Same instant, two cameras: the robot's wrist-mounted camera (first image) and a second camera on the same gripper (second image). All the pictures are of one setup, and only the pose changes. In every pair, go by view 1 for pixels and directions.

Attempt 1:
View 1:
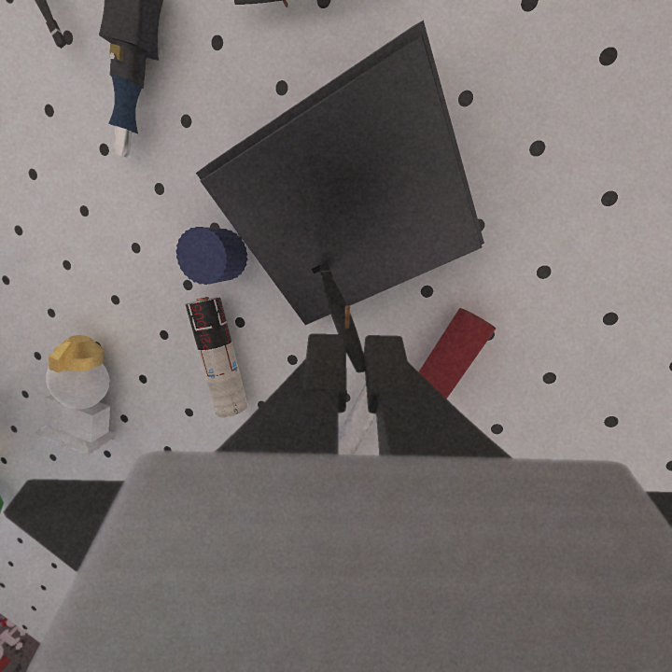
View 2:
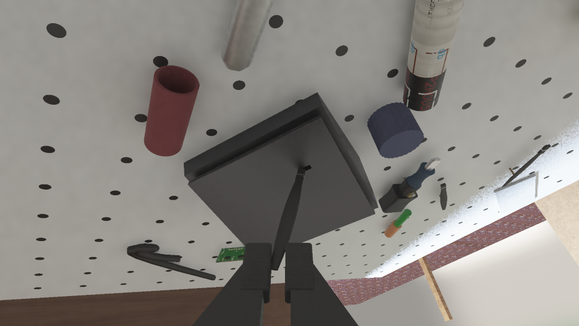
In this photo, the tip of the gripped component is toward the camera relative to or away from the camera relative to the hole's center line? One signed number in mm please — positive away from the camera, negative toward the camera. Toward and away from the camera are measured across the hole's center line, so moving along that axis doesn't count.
-1

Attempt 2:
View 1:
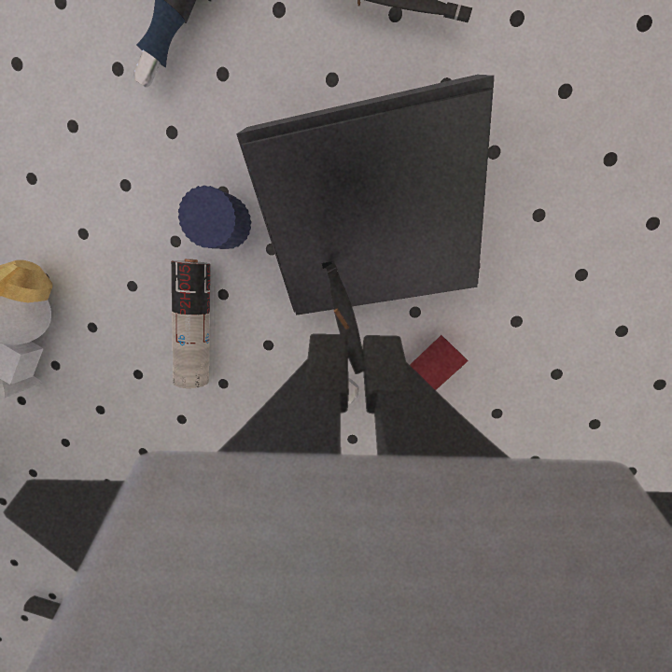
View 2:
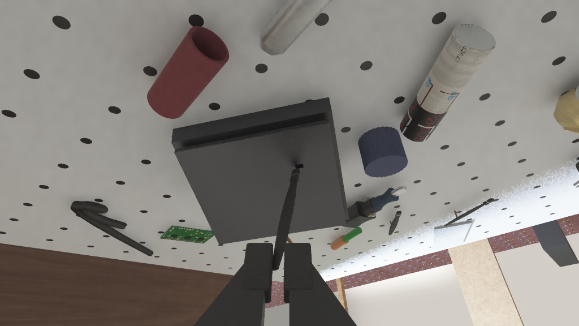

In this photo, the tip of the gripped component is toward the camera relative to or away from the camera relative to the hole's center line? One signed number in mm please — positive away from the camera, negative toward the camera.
-1

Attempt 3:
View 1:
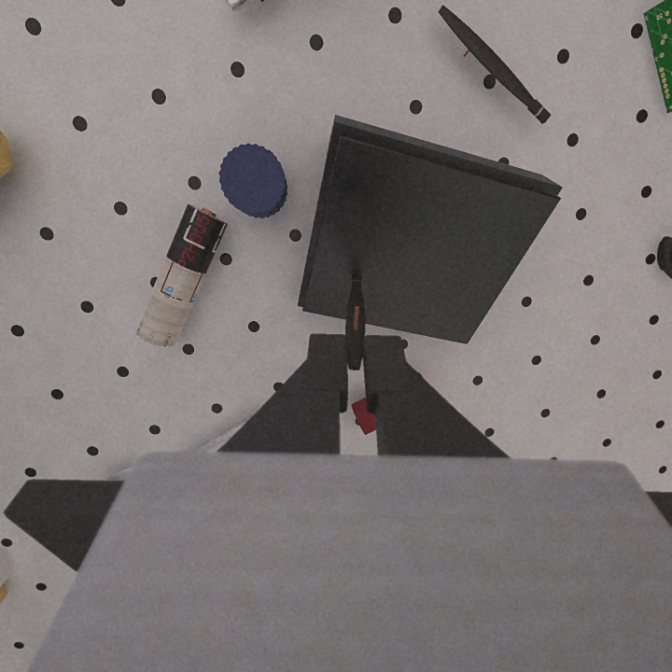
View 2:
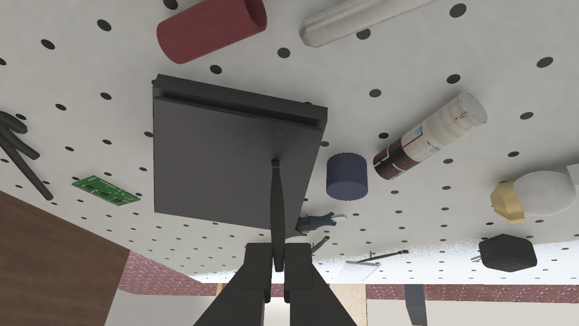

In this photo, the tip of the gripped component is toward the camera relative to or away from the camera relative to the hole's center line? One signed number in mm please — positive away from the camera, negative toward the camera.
0
